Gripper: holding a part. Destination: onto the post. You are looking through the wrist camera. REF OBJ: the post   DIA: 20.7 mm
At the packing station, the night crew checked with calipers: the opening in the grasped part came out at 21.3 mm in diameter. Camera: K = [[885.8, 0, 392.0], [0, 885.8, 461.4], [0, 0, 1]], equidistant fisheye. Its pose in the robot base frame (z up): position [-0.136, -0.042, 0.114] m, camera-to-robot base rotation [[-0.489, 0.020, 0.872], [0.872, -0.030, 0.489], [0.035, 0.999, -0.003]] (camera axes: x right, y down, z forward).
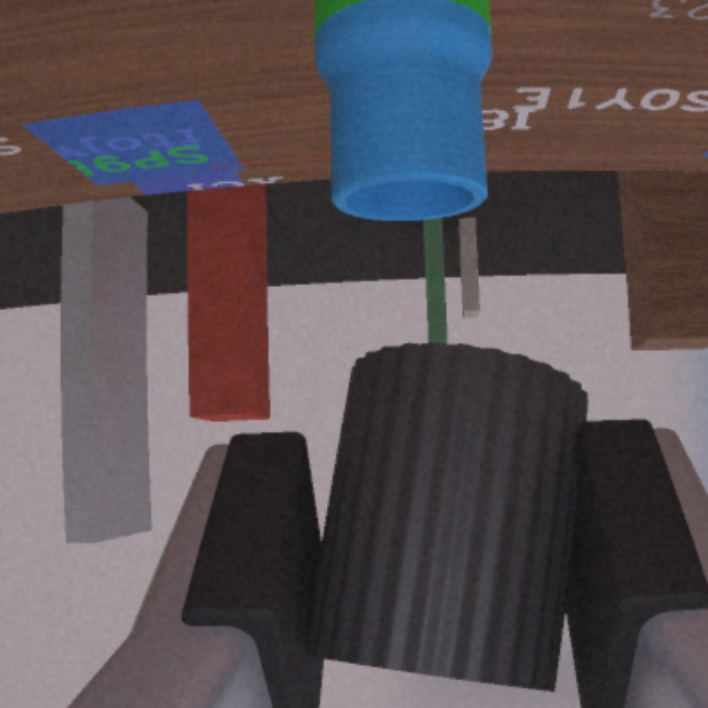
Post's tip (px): (409, 200)
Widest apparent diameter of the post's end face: 149 px
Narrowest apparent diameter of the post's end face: 43 px
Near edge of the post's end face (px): (406, 177)
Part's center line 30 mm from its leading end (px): (429, 670)
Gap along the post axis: 27 mm
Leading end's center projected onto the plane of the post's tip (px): (457, 150)
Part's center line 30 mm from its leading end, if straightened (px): (478, 665)
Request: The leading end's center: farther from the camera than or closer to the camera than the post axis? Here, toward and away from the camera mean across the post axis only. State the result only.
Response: Closer
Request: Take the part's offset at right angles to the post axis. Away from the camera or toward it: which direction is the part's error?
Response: Toward the camera.
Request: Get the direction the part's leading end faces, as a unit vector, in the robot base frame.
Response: [0.11, 0.27, -0.96]
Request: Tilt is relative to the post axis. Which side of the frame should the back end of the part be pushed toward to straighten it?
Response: Right
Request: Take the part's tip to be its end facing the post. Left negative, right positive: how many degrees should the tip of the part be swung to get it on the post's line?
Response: -10°
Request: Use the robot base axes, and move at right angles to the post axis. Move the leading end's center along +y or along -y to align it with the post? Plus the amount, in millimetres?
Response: +y, 5 mm
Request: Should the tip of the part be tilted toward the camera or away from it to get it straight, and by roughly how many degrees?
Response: Toward the camera, 14°
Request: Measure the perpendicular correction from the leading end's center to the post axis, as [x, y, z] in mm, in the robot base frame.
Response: [19.2, 5.0, 0.0]
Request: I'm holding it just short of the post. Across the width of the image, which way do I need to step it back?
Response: To the left.
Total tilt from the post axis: 17 degrees
